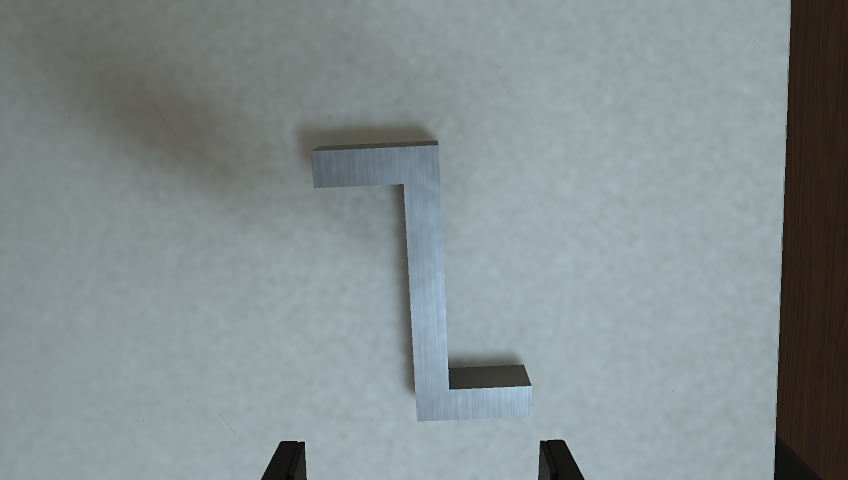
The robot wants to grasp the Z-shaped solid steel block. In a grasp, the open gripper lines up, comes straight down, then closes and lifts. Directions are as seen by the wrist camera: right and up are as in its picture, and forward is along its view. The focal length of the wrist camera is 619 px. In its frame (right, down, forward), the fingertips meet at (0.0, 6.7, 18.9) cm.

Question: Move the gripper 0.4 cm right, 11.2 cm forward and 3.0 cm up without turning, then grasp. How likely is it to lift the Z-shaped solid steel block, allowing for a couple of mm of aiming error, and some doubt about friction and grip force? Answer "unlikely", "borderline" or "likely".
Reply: borderline

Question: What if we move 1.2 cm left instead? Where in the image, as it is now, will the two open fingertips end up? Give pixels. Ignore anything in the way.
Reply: (266, 460) and (499, 459)

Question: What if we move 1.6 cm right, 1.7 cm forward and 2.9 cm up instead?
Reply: (362, 354) and (576, 353)

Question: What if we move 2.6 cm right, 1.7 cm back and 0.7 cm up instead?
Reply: (387, 457) and (643, 456)
